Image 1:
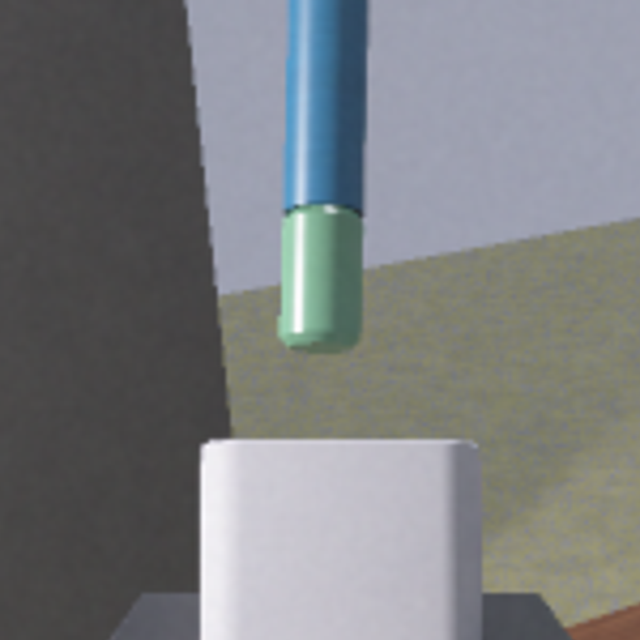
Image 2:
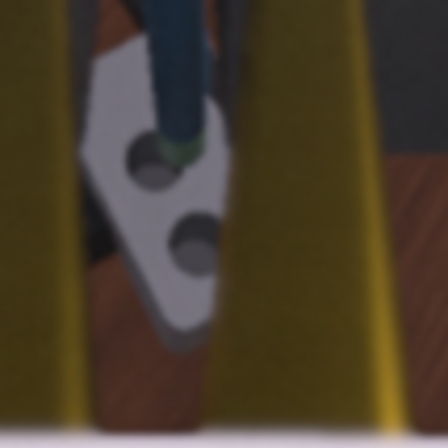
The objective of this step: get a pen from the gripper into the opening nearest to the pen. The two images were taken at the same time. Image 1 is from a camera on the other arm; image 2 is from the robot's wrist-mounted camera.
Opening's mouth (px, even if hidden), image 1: [355, 472]
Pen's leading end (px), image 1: [320, 348]
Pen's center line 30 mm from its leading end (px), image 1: [326, 78]
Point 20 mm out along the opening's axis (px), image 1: [355, 288]
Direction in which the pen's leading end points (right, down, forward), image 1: [-0.02, 1.00, -0.04]
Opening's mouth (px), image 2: [155, 160]
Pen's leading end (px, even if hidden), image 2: [182, 143]
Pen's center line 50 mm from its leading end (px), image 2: [176, 45]
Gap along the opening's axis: 14 mm
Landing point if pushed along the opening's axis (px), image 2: [180, 164]
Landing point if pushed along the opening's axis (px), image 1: [320, 476]
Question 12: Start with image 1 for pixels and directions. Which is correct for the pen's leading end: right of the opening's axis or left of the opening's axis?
Left
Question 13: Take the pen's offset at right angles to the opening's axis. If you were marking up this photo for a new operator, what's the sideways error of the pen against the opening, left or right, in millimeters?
Left, 4 mm
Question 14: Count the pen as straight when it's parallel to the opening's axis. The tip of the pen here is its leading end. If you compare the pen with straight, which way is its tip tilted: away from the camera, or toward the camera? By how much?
Away from the camera, 2 degrees
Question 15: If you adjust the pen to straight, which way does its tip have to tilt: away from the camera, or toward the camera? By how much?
Toward the camera, 2 degrees
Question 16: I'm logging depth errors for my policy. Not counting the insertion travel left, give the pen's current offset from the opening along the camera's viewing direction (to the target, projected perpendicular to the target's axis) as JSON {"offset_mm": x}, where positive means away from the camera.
{"offset_mm": 3}
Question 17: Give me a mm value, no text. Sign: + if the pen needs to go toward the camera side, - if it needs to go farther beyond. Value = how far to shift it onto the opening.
3
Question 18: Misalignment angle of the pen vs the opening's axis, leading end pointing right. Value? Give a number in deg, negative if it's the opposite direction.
-1
